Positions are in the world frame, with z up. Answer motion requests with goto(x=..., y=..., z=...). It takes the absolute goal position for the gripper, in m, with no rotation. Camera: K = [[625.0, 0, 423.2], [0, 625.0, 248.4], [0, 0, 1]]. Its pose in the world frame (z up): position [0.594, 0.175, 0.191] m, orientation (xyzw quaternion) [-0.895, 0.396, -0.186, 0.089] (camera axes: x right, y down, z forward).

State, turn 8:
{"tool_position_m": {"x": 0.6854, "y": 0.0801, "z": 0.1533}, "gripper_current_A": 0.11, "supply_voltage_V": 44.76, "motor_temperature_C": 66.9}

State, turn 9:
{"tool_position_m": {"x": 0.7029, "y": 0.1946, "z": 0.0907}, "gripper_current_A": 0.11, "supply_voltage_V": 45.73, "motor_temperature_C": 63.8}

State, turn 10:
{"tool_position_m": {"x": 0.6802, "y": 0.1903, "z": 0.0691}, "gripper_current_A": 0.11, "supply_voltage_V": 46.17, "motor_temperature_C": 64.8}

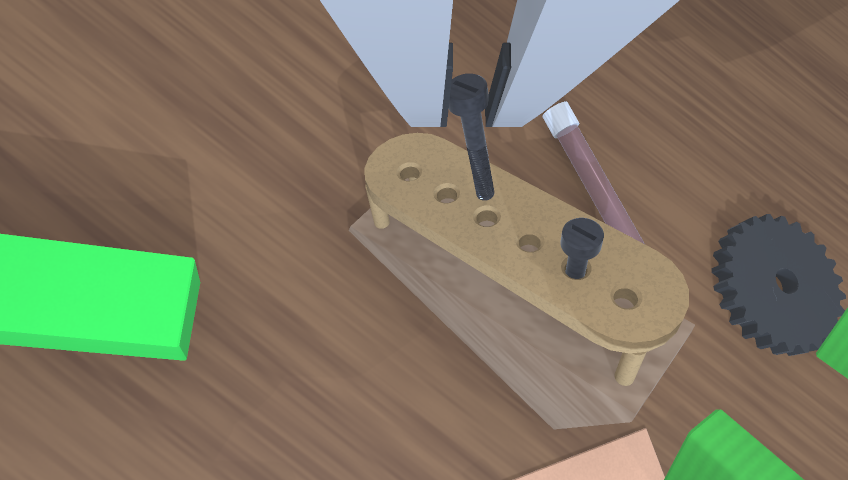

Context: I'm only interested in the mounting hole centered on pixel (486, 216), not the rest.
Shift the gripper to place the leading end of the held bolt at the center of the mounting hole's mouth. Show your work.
Now at {"x": 0.6802, "y": 0.1903, "z": 0.0691}
Move by {"x": -0.0038, "y": -0.0043, "z": -0.0017}
x: 0.6802 - 0.0038 = 0.6764
y: 0.1903 - 0.0043 = 0.1860
z: 0.0691 - 0.0017 = 0.0674
So: goto(x=0.6764, y=0.1860, z=0.0674)

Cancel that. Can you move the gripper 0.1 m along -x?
goto(x=0.5802, y=0.1903, z=0.0691)

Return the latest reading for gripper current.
0.11 A
